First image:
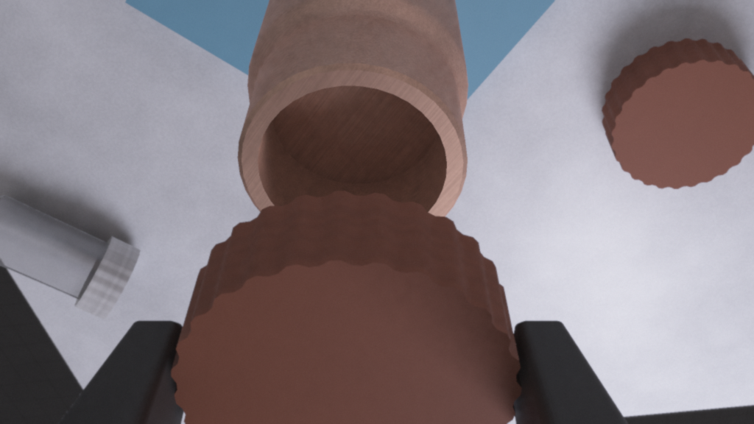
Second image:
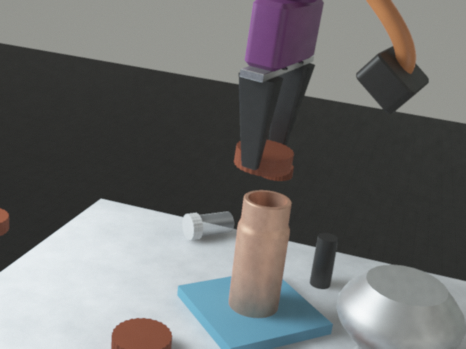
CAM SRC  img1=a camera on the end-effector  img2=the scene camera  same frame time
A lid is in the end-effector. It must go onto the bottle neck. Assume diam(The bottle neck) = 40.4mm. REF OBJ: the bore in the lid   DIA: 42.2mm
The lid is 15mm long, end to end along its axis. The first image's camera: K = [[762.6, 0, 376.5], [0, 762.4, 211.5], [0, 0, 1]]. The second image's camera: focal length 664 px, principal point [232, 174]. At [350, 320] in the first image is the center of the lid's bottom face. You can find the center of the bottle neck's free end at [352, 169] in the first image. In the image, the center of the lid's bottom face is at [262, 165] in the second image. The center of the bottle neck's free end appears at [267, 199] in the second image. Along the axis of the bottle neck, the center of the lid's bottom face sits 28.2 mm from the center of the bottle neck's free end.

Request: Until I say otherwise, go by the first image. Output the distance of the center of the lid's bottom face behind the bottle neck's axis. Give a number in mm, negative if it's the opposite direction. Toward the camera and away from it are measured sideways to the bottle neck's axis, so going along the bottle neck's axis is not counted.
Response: 8.4
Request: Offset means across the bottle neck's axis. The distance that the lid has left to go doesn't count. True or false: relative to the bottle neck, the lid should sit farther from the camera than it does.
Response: False
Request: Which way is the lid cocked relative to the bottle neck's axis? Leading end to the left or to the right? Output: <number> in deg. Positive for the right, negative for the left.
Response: -1
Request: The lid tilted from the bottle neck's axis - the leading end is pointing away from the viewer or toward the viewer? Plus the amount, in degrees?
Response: away, 3 degrees
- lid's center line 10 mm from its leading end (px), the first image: [348, 368]
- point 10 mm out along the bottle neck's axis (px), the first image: [349, 204]
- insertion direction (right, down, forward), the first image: [0.02, -0.62, 0.79]
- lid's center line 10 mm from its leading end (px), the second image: [264, 154]
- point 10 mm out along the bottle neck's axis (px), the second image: [269, 188]
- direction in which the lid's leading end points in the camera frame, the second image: [-0.14, 0.91, 0.38]
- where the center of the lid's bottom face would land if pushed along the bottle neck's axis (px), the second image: [258, 196]
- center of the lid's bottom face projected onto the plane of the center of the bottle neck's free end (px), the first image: [356, 207]
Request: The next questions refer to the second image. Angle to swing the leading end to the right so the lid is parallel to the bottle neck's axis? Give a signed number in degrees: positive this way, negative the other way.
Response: 2
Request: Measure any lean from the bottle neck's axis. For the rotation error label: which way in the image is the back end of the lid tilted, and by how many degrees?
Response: Right, 2°
